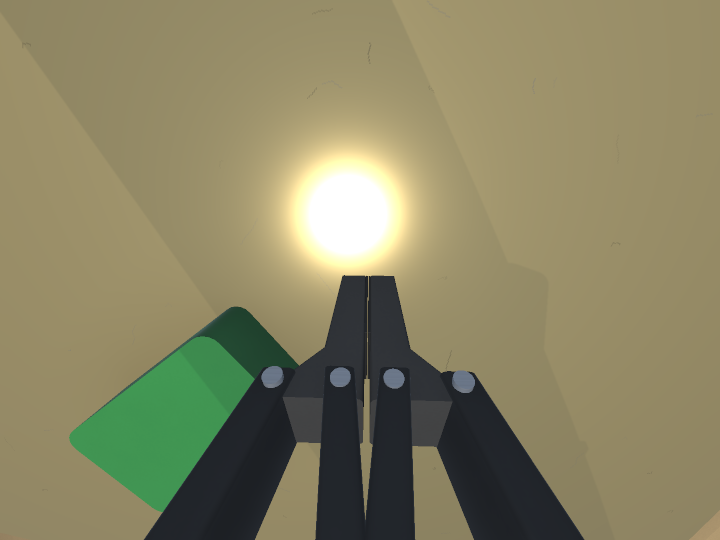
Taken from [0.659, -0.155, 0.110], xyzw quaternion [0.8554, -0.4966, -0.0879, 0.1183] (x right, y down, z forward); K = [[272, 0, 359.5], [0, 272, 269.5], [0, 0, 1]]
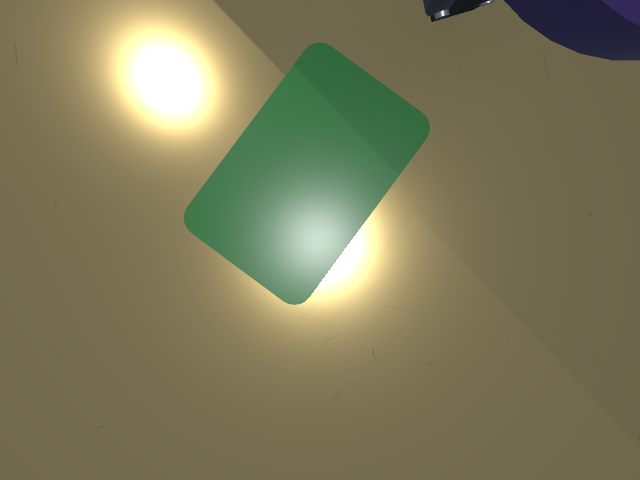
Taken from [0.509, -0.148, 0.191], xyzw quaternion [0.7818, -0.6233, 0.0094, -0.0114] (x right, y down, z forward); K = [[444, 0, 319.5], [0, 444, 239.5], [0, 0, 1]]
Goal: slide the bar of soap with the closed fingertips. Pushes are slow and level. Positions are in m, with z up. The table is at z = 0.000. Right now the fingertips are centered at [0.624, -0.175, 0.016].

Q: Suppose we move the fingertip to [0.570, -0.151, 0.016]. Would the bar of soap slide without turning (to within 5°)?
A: Yes
